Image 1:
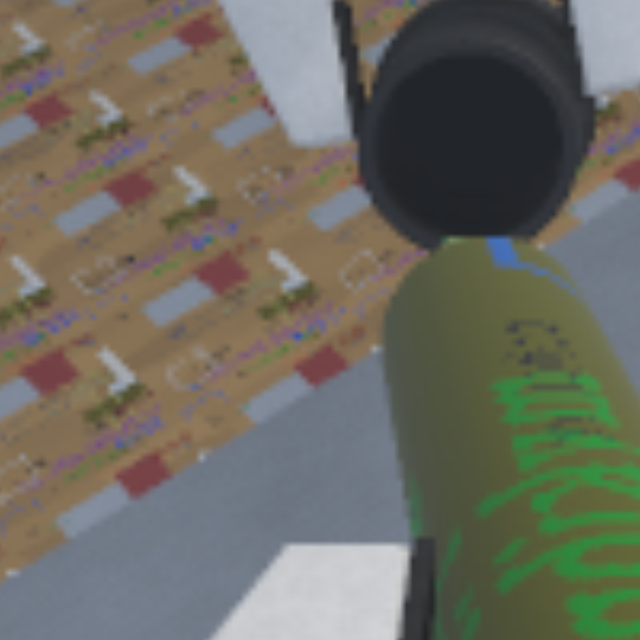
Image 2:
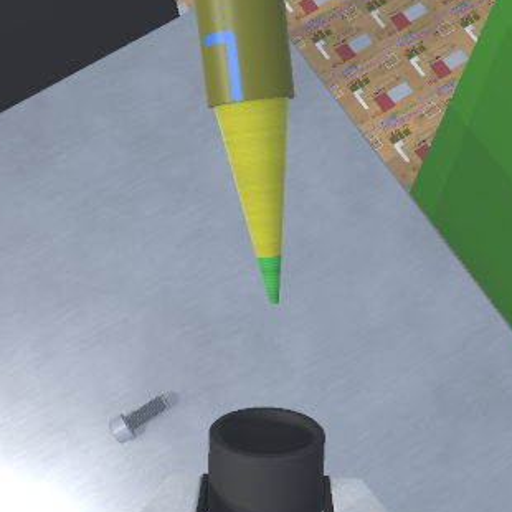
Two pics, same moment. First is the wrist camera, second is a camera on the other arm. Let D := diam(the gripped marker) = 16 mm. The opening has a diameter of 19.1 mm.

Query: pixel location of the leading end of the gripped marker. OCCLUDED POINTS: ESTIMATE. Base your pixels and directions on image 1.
(451, 244)

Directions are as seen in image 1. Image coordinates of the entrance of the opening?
(468, 147)

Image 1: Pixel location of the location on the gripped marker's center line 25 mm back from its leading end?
(472, 304)

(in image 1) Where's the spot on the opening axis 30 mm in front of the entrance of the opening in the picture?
(446, 204)

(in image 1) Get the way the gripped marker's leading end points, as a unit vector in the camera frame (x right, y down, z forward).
[-0.14, 0.01, 0.99]

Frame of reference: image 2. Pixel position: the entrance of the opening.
(267, 430)

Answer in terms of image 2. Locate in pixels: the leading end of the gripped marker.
(274, 303)

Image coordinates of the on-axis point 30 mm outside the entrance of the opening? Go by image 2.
(271, 279)

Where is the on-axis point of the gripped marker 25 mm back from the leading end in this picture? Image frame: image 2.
(259, 173)

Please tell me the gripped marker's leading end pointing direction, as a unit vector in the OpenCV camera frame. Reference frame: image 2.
[0.11, 0.98, 0.18]

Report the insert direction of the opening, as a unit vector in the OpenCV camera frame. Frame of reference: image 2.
[-0.02, 0.98, 0.20]

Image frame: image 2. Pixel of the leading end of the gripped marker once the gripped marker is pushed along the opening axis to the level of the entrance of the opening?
(271, 419)

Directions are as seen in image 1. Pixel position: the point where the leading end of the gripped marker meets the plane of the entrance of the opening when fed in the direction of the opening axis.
(468, 195)

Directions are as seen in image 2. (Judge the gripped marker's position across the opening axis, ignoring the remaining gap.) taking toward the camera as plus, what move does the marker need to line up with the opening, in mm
+4.7 mm

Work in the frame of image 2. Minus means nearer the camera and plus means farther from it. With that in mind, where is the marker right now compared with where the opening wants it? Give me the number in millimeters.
+4.7 mm

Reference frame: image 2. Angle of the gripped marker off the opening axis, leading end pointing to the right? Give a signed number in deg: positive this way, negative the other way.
+8

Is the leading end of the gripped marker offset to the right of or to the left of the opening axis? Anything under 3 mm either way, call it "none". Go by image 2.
none

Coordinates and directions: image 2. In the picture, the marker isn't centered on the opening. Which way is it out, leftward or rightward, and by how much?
Rightward, 0.8 mm

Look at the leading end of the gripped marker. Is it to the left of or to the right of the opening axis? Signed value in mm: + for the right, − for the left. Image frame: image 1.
0.0
